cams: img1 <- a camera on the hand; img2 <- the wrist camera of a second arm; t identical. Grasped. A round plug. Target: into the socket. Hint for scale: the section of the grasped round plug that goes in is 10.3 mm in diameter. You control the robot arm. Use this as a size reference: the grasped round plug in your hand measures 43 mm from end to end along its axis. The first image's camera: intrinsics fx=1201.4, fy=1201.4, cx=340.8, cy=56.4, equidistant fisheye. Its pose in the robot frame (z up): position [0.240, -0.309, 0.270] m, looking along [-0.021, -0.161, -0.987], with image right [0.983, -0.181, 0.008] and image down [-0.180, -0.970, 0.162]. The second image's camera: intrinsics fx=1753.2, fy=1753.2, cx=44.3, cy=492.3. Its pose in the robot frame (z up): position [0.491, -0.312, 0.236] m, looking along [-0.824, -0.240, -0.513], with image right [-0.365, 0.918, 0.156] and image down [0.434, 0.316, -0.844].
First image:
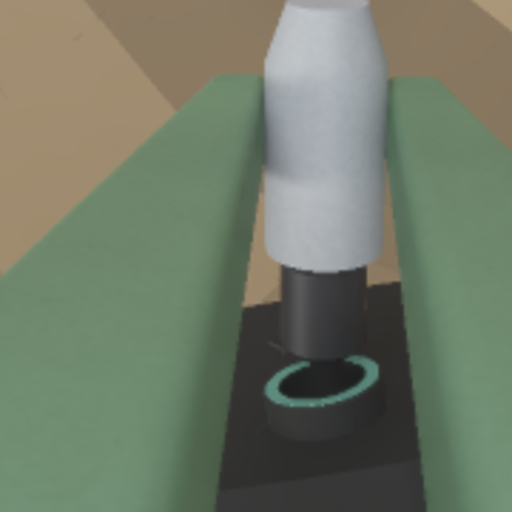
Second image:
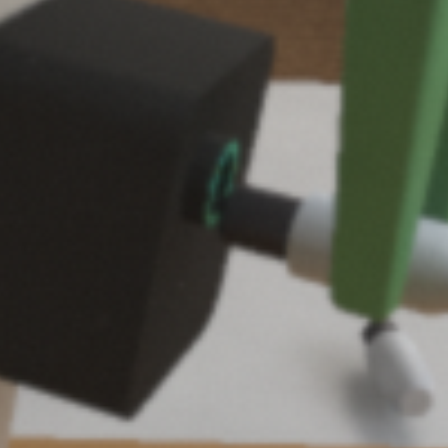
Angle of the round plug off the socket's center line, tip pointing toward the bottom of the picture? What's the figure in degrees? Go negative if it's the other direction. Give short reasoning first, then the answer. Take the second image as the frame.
Tip at (227,212)
30 mm back along its center line: (401,260)
If it were straight, that would be at (408,265)
The difference has a component of 3.6 px toward the top of the picture
At about 6.56 px/mm, that's 3.6 / 6.56 = 0.5 mm
Its back end leans asin(0.5 / 30) = 1° that way, so its tip points toward the bottom of the picture
Final answer: 1
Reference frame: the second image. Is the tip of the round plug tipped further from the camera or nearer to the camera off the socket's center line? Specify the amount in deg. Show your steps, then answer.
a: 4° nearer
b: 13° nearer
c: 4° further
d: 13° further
If it were straight, the round plug would be seen about 79° from end-on
It's seen about 66° from end-on
Its back end leans 79 - 66 = 13° nearer to the camera, so its tip points further from the camera
Final answer: d
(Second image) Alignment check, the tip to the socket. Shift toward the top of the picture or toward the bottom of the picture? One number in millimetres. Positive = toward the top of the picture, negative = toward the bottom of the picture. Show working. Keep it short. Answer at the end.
Tip at (227,212), socket at (222,183)
Gap along the axis ≈ 2.0 mm
Pushed straight in, it lands at (216,209)
Its miss has a component of 26.1 px toward the bottom of the picture
Scale that way ≈ 6.34 px/mm
Offset = 26.1 / 6.34 = 4.1 mm
Final answer: 4.1
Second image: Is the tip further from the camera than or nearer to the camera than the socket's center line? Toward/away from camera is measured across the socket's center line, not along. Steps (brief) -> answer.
The second image: tip at (227,212), socket at (222,183)
The first image: tip at (322,350), socket at (322,380)
Let g be the gap along the axis, d the offset away from the second image's camera, and s the offset downward in the second image
s ≈ 4.1 mm
In the second image it looks 2.2 mm out along the axis: 0.98 g + 0.2 d = 2.2
In the first image it looks 0.8 mm across the axis (right is positive): -0.9 d + 0.44 s = 0.8
Solving: g = 2.0 mm, d = 1.1 mm
Final answer: further
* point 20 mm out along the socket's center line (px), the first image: (289,224)
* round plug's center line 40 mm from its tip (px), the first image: (327,31)
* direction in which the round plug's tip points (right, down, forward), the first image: [-0.02, 0.97, 0.25]
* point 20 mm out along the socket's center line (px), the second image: (342,218)
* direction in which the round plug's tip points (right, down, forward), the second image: [-0.84, -0.31, 0.44]
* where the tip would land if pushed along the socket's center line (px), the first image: (325,365)
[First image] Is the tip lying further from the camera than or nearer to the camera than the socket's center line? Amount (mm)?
further, 4.2 mm
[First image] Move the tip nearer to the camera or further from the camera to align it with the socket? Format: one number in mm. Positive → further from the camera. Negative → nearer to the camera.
-4.2
